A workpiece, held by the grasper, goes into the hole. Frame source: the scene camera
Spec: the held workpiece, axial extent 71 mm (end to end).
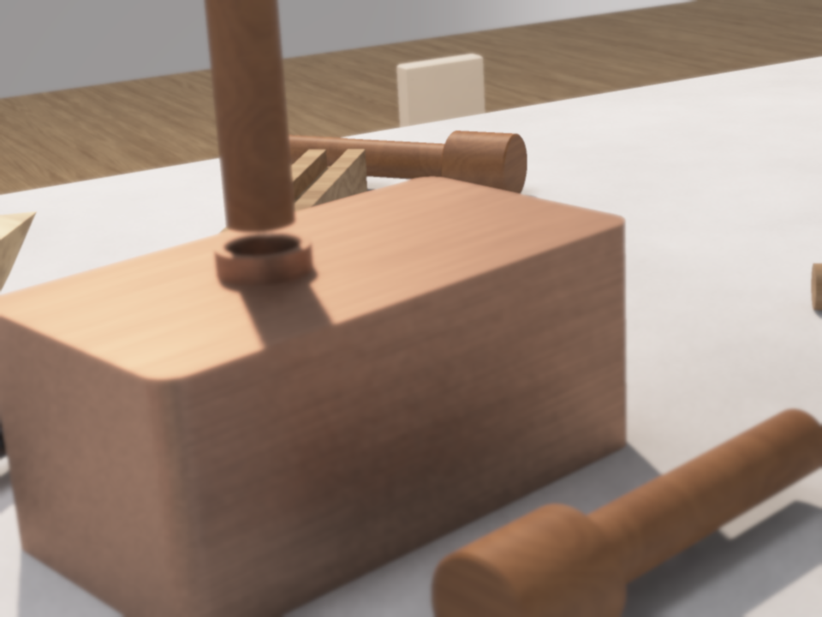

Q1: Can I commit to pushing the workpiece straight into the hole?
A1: Yes. It's lined up and straight, so guide it straight in.
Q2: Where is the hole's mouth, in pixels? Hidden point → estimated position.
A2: (262, 244)
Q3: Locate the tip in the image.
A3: (260, 222)
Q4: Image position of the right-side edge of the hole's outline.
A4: (299, 241)
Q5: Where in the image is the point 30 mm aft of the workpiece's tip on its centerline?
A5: (243, 22)
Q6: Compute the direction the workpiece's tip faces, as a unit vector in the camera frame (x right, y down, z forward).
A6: [0.05, 0.94, 0.33]
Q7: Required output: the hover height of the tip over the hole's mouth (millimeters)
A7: 3.3 mm
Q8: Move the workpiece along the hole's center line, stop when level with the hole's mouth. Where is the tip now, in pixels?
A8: (262, 244)
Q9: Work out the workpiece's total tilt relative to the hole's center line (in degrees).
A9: 0°
